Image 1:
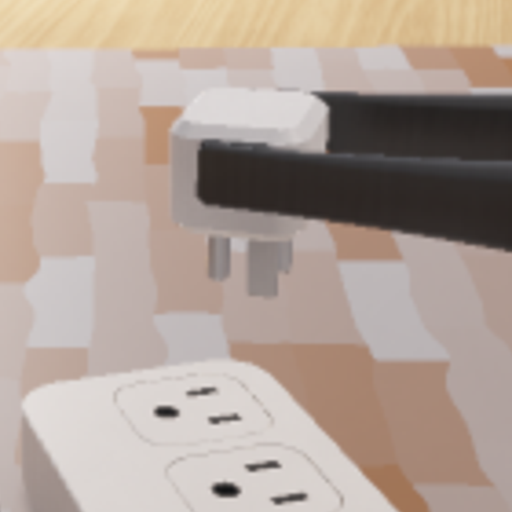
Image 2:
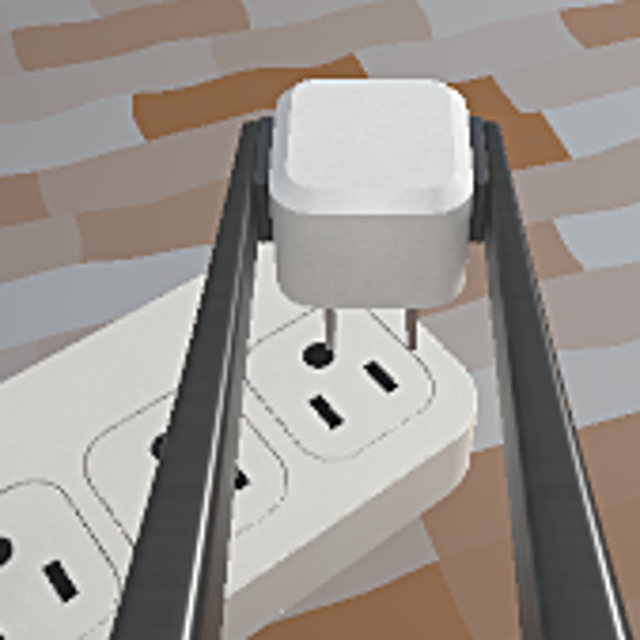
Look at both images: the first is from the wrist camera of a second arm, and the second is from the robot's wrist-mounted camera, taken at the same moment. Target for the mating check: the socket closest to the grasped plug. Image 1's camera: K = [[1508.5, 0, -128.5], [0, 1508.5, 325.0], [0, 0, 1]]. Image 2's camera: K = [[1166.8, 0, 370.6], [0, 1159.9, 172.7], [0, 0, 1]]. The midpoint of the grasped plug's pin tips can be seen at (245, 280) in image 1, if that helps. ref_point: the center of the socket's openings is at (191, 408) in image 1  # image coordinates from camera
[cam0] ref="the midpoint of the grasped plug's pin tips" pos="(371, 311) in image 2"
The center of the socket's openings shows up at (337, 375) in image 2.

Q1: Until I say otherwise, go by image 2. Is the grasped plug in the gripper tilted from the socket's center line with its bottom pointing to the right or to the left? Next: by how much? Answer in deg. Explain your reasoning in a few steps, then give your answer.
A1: Bottom at (371, 311)
30 mm back along its center line: (371, 178)
If it were straight, that would be at (374, 183)
The difference has a component of 2.9 px to the left
At about 6.9 px/mm, that's 2.9 / 6.9 = 0.4 mm
Its top leans asin(0.4 / 30) = 1° that way, so its bottom points to the right
Answer: right, 1°
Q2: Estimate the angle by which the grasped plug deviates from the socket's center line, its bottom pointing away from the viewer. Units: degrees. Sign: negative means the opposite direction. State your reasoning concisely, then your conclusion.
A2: If it were straight, the grasped plug would be seen about 38° from end-on
It's seen about 40° from end-on
Its top leans 40 - 38 = 2° away from the viewer, so its bottom points toward the viewer
Answer: -2
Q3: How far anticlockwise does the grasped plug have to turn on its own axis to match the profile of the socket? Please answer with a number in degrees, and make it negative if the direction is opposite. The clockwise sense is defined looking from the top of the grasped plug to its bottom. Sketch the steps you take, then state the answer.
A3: Across its bottom, its midline runs from (327, 311) to (414, 311)
Matched to the socket, that would run from (336, 332) to (405, 291)
So it's rolled about 38° clockwise
Answer: 38
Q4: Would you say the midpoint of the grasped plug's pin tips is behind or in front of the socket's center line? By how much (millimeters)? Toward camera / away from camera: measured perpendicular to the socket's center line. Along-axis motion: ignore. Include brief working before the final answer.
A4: Image 2: bottom at (371, 311), socket at (337, 375)
Image 1: bottom at (245, 280), socket at (191, 408)
Let g be the gap along the axis, d the offset away from image 2's camera, and s the offset to the right in image 2
s ≈ 5.8 mm
In image 2 it looks 10.2 mm out along the axis: 0.57 g + 0.82 d - 0.02 s = 10.2
In image 1 it looks 28.3 mm out along the axis: 0.87 g + 0.12 d + 0.48 s = 28.3
Solving: g = 30.5 mm, d = -8.6 mm
Answer: in front, 8.6 mm
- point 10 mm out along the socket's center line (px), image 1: (193, 369)
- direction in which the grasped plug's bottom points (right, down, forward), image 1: [0.09, 0.89, 0.45]
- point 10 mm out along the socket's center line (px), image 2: (336, 343)
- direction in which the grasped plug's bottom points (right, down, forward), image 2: [0.00, 0.73, 0.68]
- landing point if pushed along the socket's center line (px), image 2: (368, 416)
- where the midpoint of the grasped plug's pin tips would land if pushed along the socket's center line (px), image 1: (236, 403)
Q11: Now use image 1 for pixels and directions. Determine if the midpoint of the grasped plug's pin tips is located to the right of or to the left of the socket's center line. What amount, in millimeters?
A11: right, 9.9 mm
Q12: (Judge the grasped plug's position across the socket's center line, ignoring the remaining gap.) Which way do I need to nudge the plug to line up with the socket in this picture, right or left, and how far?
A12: Left, 9.9 mm
